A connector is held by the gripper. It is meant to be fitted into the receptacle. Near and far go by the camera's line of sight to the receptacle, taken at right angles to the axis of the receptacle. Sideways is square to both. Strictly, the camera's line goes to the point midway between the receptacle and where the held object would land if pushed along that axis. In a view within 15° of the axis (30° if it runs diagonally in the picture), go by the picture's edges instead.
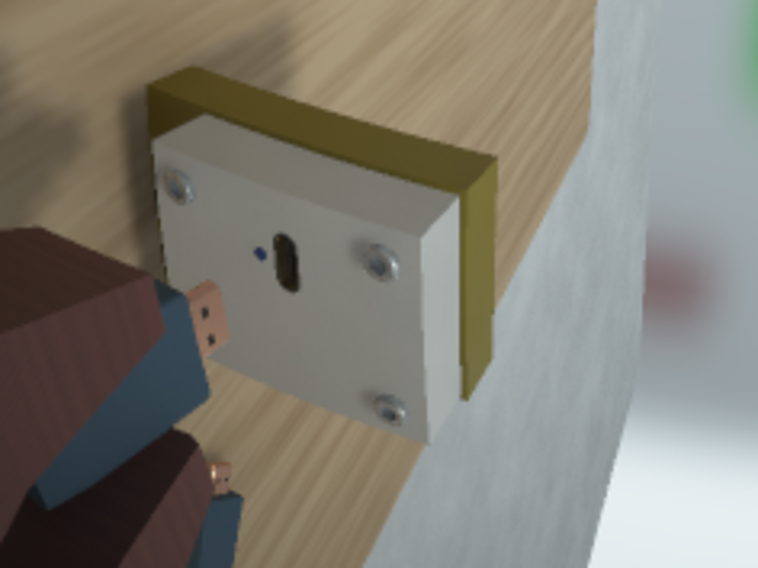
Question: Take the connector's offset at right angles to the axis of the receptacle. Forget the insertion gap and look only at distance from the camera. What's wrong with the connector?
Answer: Too close to the camera.

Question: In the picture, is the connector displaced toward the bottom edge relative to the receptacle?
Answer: No

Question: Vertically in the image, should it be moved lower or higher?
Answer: Lower

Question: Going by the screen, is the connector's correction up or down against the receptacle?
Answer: The correction is down on the screen.

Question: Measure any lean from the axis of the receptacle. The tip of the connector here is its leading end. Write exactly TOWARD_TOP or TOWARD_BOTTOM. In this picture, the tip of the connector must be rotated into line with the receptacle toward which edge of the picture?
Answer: TOWARD_TOP

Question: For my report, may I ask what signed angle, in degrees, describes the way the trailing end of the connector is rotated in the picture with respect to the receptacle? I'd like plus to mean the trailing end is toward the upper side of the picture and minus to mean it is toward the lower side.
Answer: +5°
